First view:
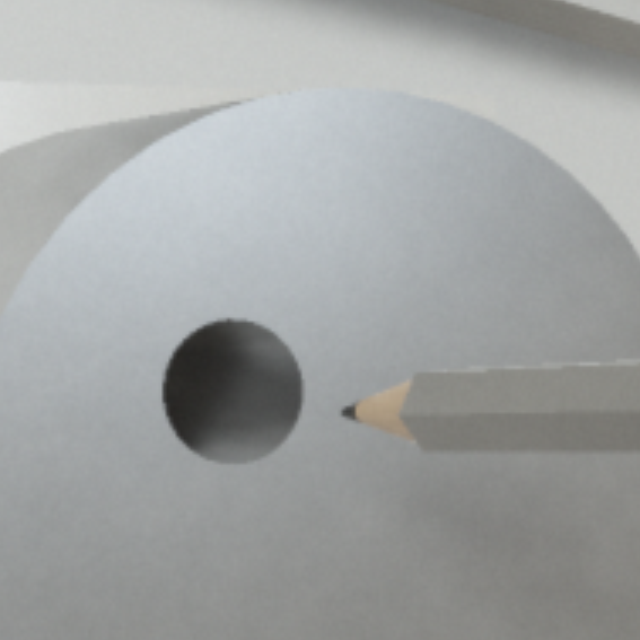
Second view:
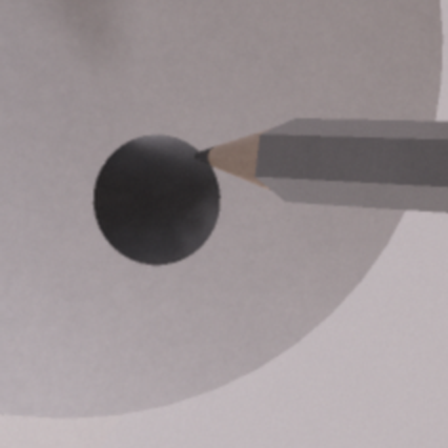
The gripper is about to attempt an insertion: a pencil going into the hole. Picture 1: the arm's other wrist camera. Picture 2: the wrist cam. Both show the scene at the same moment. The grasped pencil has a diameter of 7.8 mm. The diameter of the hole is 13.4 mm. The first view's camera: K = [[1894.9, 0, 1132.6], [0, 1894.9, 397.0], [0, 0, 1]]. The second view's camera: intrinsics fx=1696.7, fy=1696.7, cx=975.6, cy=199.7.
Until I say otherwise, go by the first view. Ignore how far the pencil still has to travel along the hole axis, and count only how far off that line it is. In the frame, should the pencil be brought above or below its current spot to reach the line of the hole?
Above
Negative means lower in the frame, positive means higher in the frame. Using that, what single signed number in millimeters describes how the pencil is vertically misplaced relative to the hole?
-2 mm
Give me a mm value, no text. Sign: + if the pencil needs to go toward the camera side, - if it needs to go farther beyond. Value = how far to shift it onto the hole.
4
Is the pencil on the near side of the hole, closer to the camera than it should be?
No
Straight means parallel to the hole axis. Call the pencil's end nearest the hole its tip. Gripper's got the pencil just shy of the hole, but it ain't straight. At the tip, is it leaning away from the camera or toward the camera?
Away
